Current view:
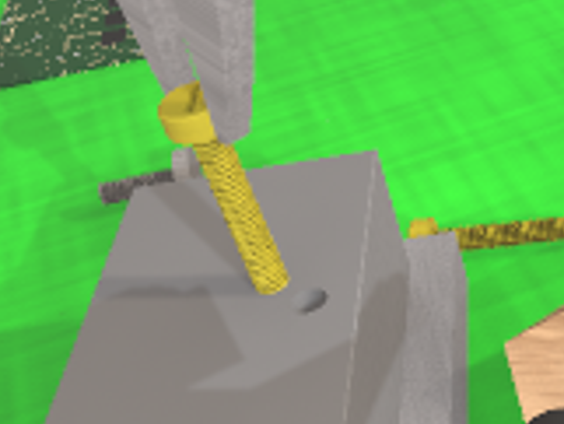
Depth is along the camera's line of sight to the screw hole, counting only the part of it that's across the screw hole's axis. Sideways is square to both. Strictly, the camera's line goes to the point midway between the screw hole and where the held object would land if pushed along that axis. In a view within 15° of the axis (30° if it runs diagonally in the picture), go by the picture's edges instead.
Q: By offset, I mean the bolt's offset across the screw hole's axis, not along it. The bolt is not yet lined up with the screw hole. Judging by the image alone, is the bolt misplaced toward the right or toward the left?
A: Toward the left
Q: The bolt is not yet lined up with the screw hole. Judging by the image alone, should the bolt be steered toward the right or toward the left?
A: Toward the right
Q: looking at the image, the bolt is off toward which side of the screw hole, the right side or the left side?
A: the left side
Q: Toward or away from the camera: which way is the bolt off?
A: Away from the camera
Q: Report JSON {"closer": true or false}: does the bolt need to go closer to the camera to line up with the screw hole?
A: {"closer": true}
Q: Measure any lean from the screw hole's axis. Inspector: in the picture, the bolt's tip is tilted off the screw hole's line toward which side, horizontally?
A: Right
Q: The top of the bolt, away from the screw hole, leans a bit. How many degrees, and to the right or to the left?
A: 2° to the left
